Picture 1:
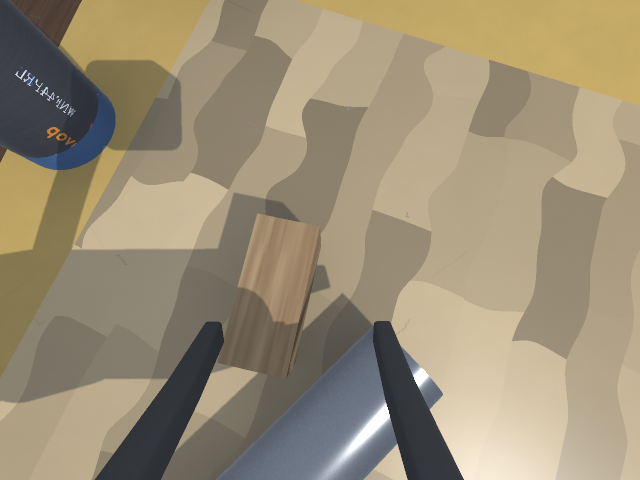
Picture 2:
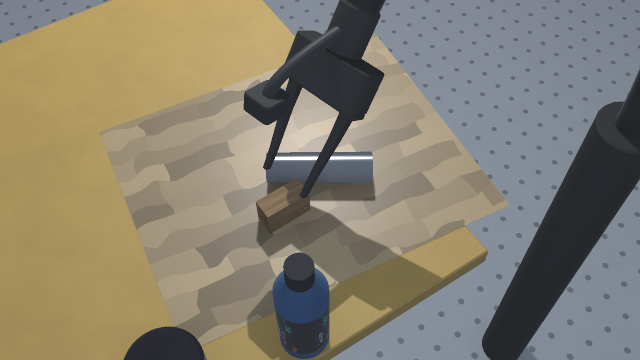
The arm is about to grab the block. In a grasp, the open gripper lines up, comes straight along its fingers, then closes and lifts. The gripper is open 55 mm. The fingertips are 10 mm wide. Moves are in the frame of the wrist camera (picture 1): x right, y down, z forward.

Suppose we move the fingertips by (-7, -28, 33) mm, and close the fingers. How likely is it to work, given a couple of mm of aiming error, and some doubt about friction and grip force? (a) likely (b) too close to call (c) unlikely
a
